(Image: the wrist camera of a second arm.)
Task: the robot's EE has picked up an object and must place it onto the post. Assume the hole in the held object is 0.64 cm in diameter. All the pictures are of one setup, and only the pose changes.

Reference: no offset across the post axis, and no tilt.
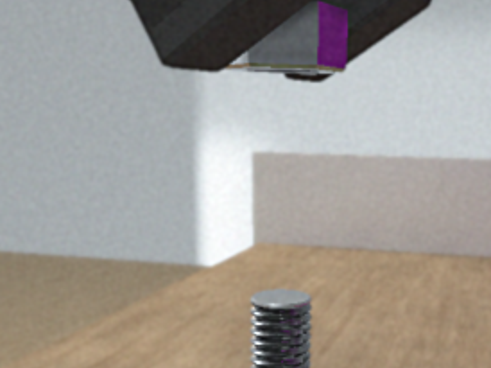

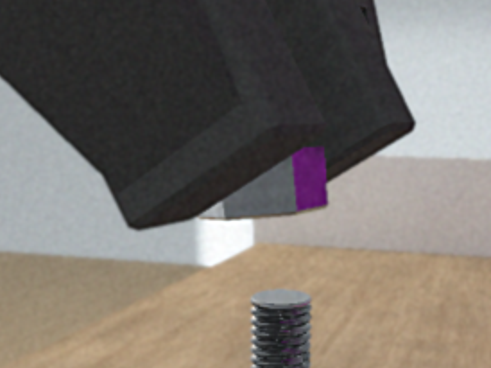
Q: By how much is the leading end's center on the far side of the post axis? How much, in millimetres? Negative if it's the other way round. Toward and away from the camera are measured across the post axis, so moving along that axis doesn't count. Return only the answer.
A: -5.6

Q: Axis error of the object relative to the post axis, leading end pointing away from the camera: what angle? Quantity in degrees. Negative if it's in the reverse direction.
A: -4

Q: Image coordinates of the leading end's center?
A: [263, 214]

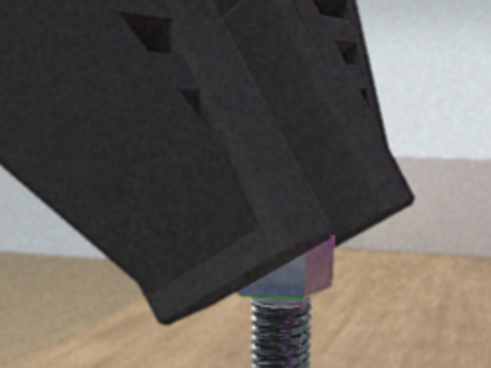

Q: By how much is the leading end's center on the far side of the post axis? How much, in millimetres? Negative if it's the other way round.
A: -1.5

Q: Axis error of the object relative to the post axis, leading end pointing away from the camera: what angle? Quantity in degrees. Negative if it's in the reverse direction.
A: -2

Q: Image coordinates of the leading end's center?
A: [272, 286]

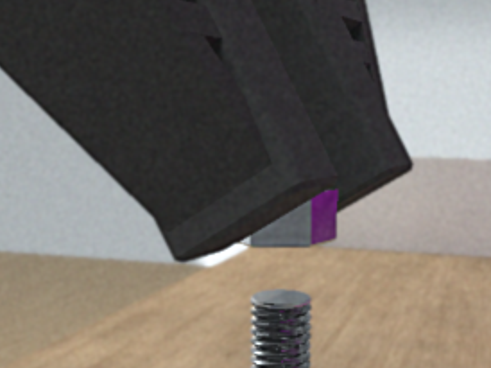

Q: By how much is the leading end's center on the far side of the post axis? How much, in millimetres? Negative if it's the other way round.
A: 4.1

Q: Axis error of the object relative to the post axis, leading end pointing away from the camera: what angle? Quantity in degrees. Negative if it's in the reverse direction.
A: -3

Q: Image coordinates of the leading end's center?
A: [280, 241]

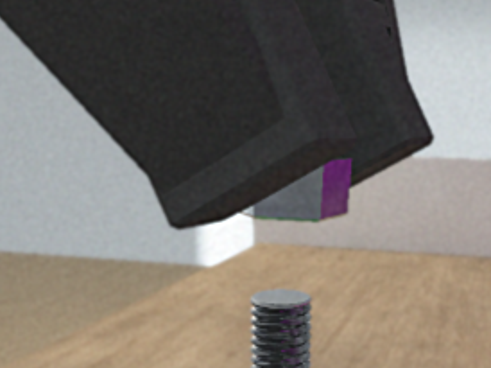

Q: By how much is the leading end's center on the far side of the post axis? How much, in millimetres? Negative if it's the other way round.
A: -1.4

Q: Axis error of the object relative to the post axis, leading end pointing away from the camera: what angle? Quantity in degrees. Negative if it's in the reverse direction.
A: 0

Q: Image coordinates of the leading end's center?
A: [286, 213]

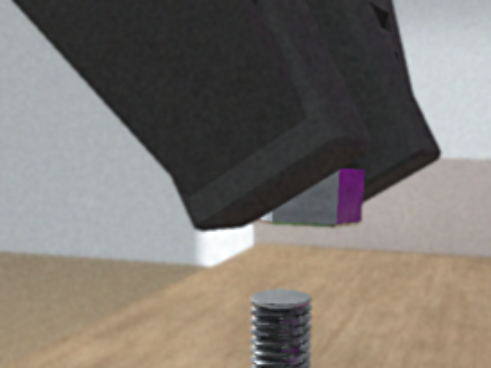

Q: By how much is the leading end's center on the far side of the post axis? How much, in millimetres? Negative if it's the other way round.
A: 0.8

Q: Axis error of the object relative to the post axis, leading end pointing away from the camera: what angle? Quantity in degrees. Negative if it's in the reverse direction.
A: -4

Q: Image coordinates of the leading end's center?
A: [302, 222]

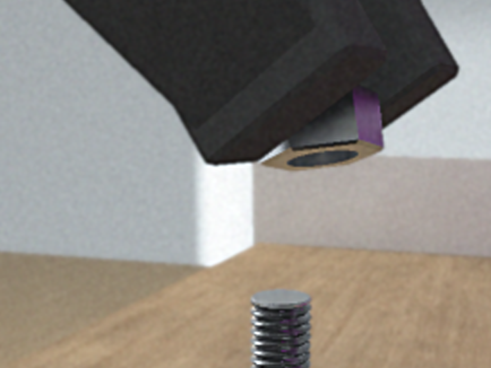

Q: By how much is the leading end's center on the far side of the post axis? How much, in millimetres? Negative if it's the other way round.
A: -2.1

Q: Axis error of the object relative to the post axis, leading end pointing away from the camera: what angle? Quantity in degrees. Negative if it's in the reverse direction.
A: -15

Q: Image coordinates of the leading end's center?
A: [322, 158]

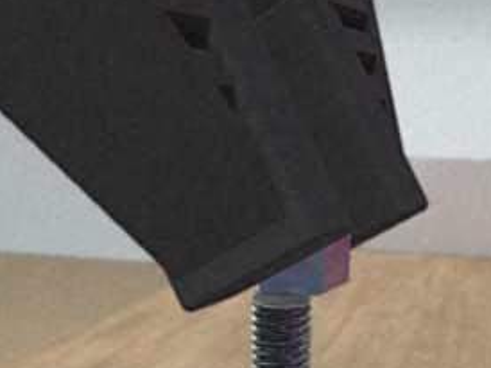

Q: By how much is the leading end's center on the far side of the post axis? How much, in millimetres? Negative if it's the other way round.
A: 0.8

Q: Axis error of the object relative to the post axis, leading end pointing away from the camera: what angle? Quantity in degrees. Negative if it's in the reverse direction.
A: 0

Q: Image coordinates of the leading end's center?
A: [291, 283]
